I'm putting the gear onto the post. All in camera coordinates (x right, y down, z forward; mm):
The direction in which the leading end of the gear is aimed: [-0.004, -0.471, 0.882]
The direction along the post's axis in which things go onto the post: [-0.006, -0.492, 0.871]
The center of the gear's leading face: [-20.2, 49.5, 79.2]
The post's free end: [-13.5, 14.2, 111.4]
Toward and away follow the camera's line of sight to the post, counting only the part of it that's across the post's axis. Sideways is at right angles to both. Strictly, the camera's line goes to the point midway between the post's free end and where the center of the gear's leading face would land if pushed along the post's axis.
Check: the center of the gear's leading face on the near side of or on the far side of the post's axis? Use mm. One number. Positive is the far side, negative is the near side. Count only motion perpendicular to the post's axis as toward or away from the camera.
16.1
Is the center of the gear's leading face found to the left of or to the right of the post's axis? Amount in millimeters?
Left, 3.6 mm
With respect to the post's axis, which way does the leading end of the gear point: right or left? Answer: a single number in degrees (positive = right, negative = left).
0.4
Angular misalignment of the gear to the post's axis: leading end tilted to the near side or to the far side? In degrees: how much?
Far side, 1.3°
